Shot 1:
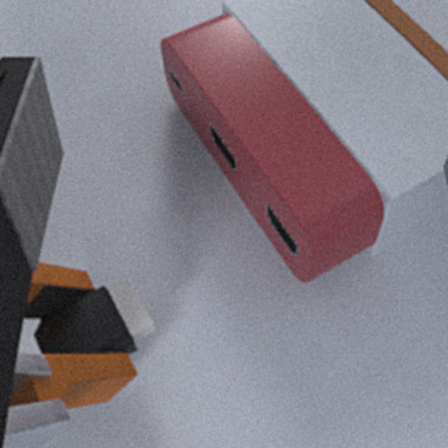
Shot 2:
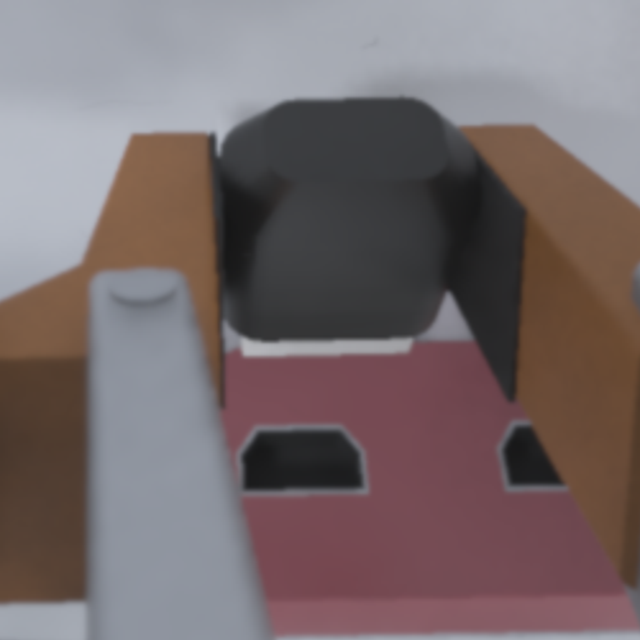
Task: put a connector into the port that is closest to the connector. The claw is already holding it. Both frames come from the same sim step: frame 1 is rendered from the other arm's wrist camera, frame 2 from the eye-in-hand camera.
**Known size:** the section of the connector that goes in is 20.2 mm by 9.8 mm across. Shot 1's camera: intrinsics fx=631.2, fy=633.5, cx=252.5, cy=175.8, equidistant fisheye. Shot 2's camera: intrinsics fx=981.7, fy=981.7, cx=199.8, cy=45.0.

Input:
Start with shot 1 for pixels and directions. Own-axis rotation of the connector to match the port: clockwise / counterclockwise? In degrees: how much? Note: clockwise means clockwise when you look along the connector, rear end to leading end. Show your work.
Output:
Across its leading end, its midline runs from (131, 283) to (156, 329)
Matched to the port, that would run from (131, 283) to (156, 329)
So it's rolled about 0°
=> 0 deg
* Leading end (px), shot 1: (143, 306)
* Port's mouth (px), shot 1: (281, 231)
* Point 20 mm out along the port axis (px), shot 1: (235, 256)
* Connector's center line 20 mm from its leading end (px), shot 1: (93, 331)
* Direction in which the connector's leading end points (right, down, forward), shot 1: [0.86, -0.42, 0.28]
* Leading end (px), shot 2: (321, 317)
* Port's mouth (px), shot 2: (301, 459)
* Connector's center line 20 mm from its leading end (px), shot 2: (335, 239)
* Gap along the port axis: 58.0 mm
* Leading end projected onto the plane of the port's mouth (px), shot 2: (295, 462)
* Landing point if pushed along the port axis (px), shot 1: (283, 232)
